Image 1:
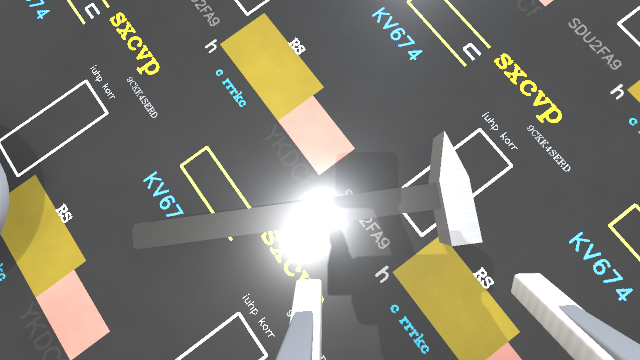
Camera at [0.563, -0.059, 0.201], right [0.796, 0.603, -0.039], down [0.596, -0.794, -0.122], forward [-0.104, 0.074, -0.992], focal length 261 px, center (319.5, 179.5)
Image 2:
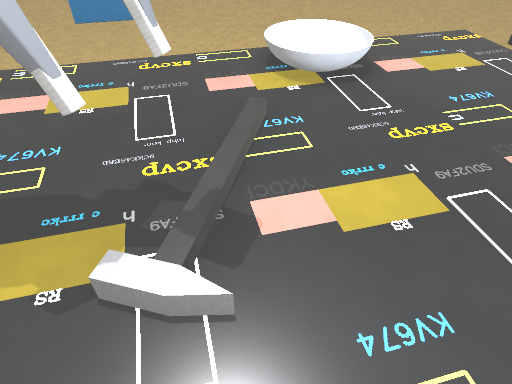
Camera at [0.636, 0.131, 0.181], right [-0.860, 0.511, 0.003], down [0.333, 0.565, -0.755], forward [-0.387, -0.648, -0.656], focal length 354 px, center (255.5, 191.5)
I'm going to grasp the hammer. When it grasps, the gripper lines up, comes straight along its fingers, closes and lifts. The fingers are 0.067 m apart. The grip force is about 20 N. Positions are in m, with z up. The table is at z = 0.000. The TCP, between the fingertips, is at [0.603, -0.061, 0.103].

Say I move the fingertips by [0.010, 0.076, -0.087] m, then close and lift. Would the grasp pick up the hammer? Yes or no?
Yes
